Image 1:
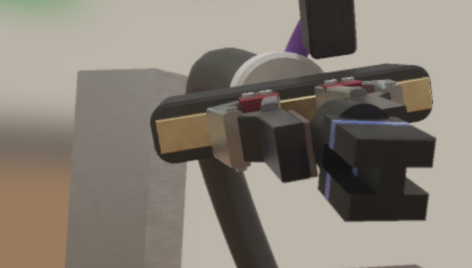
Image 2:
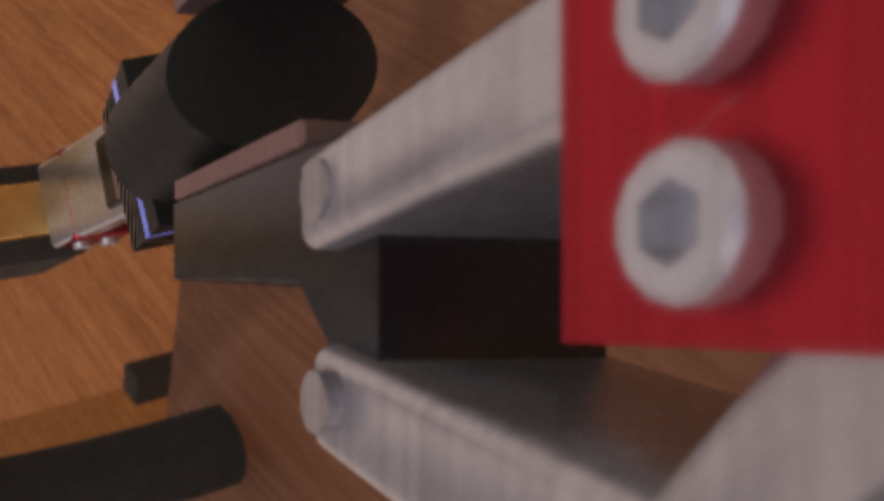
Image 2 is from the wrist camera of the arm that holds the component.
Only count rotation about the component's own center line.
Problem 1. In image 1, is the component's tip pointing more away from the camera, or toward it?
toward

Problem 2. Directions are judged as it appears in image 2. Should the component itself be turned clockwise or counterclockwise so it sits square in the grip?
clockwise

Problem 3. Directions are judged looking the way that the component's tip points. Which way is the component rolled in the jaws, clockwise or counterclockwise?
counterclockwise

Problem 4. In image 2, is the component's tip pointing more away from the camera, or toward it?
away
